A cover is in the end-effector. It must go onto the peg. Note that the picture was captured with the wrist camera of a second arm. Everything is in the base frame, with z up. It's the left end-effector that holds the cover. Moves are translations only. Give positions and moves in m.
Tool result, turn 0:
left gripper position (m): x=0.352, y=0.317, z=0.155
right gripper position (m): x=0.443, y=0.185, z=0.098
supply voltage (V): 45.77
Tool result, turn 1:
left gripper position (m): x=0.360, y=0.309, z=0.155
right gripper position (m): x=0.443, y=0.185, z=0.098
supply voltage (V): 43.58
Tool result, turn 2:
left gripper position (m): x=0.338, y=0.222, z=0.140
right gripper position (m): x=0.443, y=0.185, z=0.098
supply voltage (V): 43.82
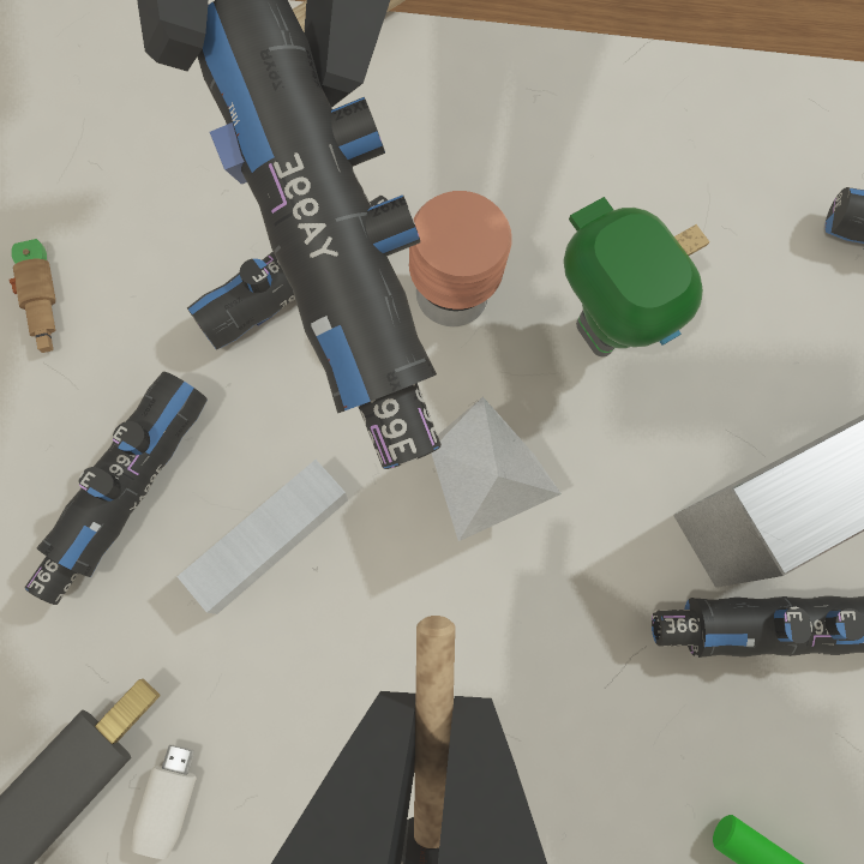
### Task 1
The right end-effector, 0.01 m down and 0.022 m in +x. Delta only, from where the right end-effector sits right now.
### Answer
x=0.022, y=0.000, z=-0.010
